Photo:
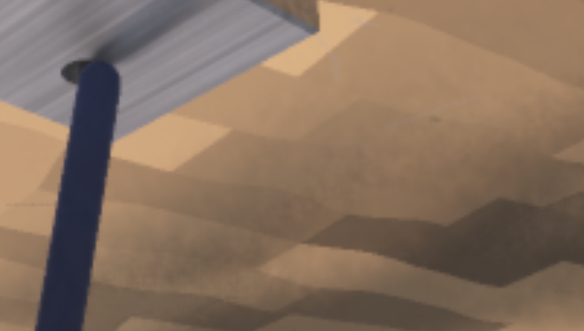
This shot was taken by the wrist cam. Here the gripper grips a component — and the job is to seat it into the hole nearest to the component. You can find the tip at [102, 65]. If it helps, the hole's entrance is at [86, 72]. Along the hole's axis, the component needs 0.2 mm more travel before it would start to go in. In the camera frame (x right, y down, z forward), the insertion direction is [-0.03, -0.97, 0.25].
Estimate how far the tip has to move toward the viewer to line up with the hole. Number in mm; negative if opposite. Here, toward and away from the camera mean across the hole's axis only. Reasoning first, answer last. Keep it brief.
Tip at [102, 65], hole at [86, 72]
Gap along the axis ≈ 0.2 mm
Pushed straight in, it lands at [102, 63]
Its miss has a component of 8.5 px toward the viewer
Scale that way ≈ 4.87 px/mm
Offset = 8.5 / 4.87 = 1.7 mm
=> -1.7

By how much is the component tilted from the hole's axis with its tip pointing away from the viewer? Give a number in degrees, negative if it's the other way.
7

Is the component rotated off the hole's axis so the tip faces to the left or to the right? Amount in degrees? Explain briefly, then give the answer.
Tip at [102, 65]
20 mm back along its center line: [75, 229]
If it were straight, that would be at [108, 242]
The difference has a component of 32.1 px to the left
At about 9.9 px/mm, that's 32.1 / 9.9 = 3.2 mm
Its back end leans asin(3.2 / 20) = 9° that way, so its tip points to the right
=> 9° right
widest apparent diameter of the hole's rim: 51 px
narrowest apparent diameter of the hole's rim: 26 px
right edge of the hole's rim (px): [112, 72]
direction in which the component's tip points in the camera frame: [0.13, -0.92, 0.36]
